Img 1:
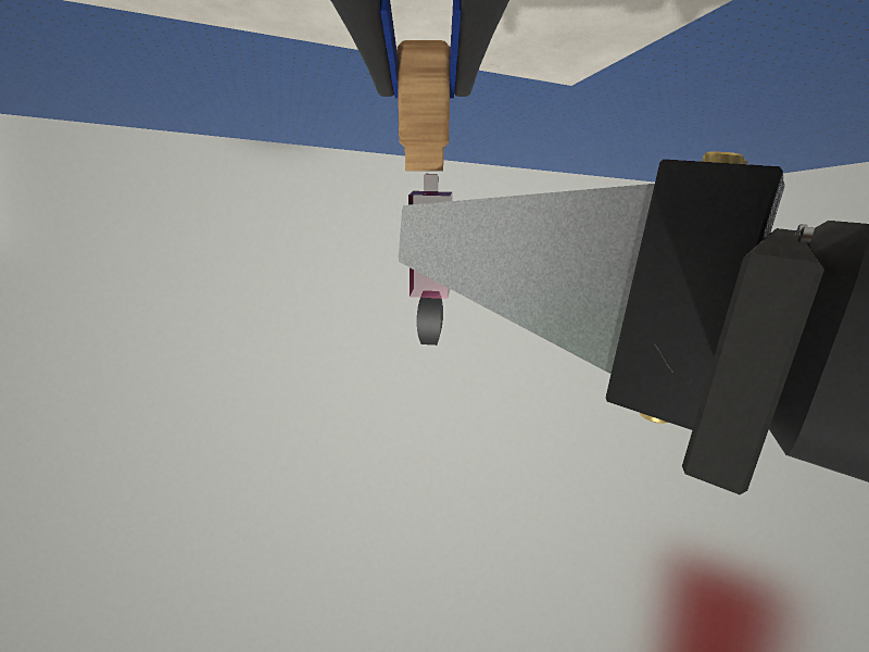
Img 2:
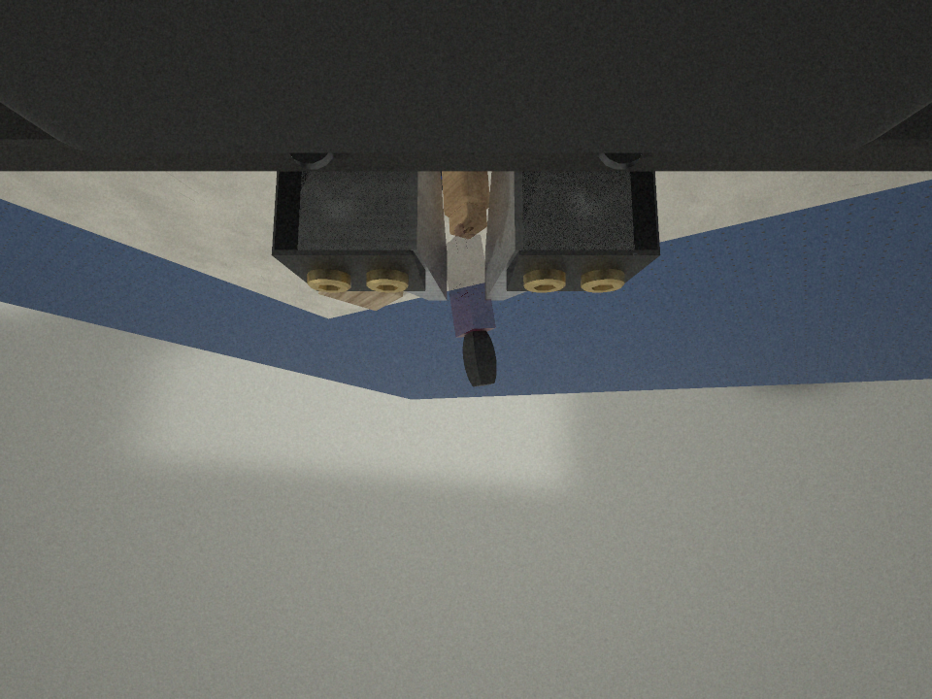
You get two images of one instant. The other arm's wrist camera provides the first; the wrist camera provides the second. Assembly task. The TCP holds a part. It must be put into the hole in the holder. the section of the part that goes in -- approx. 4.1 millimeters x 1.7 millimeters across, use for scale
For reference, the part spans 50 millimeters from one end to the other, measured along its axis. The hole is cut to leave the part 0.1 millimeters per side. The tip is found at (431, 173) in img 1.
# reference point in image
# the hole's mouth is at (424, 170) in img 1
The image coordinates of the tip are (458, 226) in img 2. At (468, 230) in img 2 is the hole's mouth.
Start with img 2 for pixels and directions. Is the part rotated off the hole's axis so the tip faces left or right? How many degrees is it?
5° left

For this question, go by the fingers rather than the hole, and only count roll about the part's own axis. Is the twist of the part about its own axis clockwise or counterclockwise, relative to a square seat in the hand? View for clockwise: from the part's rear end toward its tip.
clockwise

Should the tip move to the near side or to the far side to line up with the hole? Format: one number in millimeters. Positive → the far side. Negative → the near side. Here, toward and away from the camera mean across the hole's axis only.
4.6

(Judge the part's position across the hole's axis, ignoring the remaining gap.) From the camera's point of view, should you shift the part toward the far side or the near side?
The far side

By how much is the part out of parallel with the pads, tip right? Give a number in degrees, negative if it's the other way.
-9

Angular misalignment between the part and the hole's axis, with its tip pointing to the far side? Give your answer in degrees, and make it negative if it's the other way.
-4

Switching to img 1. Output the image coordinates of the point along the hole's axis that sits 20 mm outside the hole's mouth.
(424, 243)

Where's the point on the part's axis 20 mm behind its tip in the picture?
(430, 247)

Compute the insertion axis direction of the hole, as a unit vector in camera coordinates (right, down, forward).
[0.00, -0.95, -0.30]

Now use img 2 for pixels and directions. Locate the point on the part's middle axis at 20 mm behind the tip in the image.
(468, 288)

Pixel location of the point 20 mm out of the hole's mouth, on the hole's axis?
(472, 289)

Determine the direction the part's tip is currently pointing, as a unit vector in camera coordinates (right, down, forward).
[-0.15, -0.98, 0.14]

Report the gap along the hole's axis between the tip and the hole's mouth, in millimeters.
0.8

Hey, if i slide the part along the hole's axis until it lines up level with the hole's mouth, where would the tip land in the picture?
(458, 223)

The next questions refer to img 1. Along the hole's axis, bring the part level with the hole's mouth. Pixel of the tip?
(431, 170)

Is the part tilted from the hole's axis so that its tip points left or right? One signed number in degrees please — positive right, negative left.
0

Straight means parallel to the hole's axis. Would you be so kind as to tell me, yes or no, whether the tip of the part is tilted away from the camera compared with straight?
No

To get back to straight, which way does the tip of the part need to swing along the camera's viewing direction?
Away from the camera

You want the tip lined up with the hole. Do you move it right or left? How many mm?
1.8 mm left

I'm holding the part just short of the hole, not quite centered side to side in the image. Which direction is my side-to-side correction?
Leftward.
